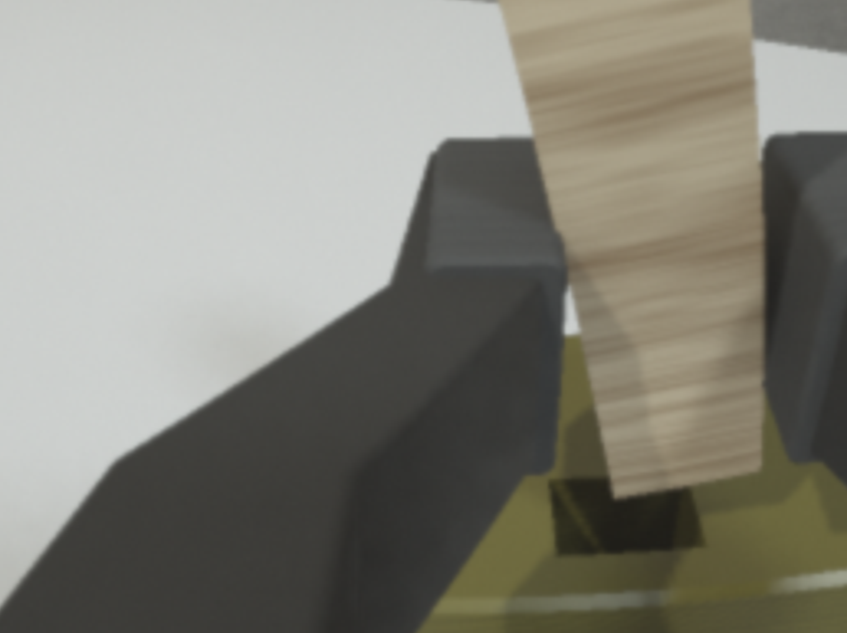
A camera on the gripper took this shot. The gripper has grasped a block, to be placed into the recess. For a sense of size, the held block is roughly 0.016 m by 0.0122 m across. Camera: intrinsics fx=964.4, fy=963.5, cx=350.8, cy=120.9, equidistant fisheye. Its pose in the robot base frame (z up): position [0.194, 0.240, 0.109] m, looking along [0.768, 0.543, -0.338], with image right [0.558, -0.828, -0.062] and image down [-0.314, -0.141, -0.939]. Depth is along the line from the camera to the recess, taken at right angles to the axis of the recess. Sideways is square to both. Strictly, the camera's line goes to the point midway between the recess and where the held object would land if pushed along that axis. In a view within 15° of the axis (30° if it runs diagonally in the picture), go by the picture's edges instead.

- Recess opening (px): x=625, y=512
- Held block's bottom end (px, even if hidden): x=680, y=441
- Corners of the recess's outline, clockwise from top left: x=547, y=478, x=685, y=471, x=707, y=547, x=556, y=556
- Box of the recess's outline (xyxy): [547, 471, 707, 556]
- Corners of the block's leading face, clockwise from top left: x=608, y=413, x=736, y=388, x=754, y=469, x=619, y=495
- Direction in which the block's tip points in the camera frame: [0.30, 0.77, 0.57]
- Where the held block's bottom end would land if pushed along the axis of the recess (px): x=666, y=525

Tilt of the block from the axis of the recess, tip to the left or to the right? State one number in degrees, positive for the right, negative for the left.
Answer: 7.9

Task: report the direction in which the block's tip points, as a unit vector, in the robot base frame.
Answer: [0.36, -0.05, -0.93]

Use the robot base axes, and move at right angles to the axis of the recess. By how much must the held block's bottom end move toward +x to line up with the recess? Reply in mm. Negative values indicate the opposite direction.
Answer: 0

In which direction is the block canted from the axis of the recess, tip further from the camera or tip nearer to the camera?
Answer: Further

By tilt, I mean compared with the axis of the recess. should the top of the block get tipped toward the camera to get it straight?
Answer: no

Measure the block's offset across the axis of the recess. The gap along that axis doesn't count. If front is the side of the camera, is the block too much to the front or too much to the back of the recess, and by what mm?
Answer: Too much to the front, 1 mm.

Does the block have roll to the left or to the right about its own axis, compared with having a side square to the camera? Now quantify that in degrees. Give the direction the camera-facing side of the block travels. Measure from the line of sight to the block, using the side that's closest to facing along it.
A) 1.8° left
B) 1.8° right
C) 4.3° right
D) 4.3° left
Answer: C

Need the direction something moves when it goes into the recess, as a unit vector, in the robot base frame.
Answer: [0.00, 0.00, -1.00]

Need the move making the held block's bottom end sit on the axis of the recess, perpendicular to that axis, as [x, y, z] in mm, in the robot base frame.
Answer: [0.1, 5.3, 0.0]
